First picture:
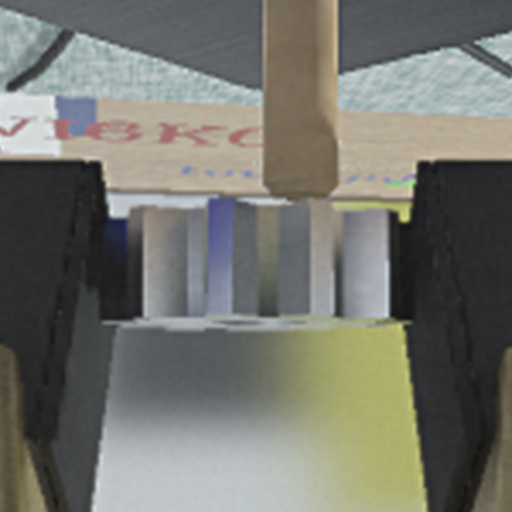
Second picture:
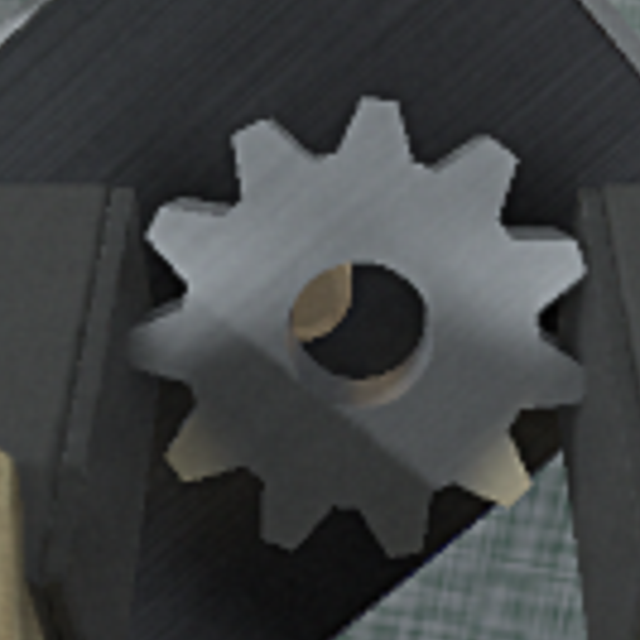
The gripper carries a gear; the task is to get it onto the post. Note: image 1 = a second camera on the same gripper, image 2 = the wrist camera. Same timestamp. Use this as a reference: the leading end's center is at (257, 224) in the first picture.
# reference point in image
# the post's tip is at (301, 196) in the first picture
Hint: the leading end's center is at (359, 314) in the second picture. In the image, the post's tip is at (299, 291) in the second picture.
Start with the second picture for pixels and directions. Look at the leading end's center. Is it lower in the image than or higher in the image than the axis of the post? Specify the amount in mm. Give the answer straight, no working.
Lower, 1.2 mm
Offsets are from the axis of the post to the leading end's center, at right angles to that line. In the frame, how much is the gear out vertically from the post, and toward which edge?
1.2 mm, toward the bottom edge
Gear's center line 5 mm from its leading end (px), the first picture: (257, 276)
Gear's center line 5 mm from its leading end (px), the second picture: (359, 324)
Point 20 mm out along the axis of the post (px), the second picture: (286, 335)
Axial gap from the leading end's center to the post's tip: 3.0 mm
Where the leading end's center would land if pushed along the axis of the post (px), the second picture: (359, 308)
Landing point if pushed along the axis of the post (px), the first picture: (257, 194)
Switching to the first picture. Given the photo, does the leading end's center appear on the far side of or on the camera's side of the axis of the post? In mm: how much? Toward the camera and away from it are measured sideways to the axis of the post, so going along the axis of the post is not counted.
Camera's side, 1.3 mm
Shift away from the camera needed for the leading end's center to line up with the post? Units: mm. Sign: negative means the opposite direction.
1.3
